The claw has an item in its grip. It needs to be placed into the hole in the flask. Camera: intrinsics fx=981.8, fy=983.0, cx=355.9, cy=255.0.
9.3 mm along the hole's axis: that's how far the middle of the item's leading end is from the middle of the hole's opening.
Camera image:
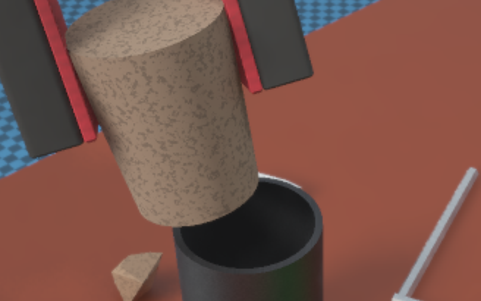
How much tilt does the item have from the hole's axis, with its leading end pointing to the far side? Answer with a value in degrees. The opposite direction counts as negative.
-6

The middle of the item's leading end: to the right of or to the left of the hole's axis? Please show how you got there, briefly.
Leading end at [198, 189], hole at [248, 222]
Gap along the axis ≈ 9.3 mm
Pushed straight in, it lands at [202, 224]
Its miss has a component of 45.7 px left
Scale that way ≈ 4.9 px/mm
Offset = 45.7 / 4.9 = 9.3 mm
=> left
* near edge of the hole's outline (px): [253, 268]
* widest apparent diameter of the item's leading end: 124 px
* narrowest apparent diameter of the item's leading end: 64 px
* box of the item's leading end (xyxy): [138, 155, 258, 226]
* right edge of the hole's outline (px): [314, 216]
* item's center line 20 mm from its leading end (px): [170, 101]
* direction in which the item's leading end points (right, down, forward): [0.17, 0.78, 0.60]
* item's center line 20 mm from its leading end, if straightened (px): [188, 104]
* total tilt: 12°
